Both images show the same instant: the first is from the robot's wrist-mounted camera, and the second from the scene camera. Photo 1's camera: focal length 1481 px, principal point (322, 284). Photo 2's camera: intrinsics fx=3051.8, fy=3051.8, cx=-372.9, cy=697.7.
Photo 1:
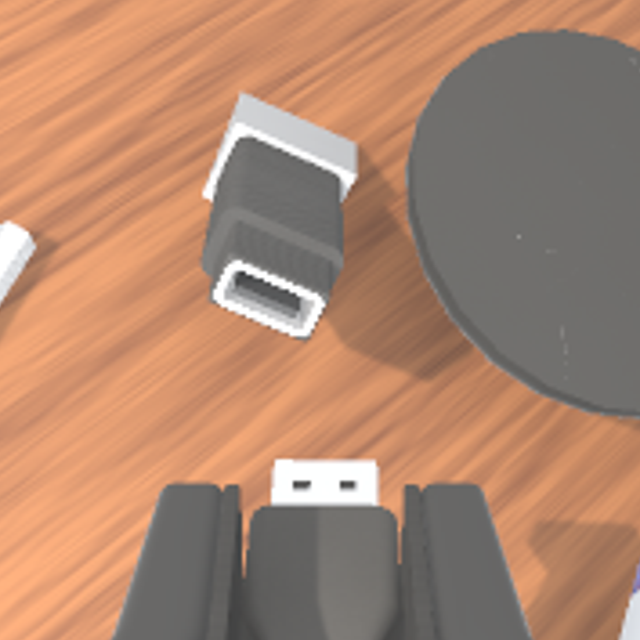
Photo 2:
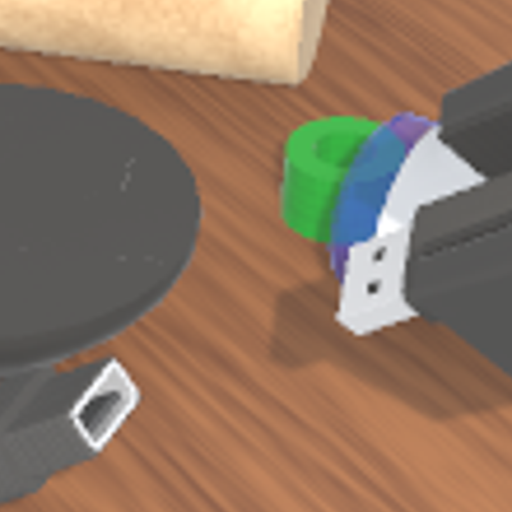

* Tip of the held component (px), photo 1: (325, 475)
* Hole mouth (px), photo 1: (268, 299)
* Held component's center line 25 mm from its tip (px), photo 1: (322, 605)
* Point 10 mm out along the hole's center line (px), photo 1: (266, 331)
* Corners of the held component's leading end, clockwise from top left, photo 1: (274, 458), (376, 459), (376, 492), (274, 491)
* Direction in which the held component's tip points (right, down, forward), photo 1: [0.02, -0.41, 0.91]
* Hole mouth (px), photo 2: (105, 405)
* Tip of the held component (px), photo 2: (353, 291)
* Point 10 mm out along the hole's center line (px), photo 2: (157, 386)
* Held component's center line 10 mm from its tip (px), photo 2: (413, 270)
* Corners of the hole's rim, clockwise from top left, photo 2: (115, 366), (134, 395), (95, 444), (75, 416)
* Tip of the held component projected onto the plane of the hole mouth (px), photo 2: (133, 371)
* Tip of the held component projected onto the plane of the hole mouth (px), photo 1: (326, 324)
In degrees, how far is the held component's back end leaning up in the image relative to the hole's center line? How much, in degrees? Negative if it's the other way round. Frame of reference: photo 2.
0
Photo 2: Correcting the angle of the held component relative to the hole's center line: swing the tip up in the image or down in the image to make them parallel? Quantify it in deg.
0°
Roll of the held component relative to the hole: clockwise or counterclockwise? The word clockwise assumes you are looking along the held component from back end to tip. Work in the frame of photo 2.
Counterclockwise
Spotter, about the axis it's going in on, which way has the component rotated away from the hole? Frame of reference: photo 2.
Counterclockwise
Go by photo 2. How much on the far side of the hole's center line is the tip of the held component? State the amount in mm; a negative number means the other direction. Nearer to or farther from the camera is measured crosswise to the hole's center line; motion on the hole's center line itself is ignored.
8.4
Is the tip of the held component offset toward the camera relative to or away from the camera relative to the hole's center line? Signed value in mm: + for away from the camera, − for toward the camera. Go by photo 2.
8.4
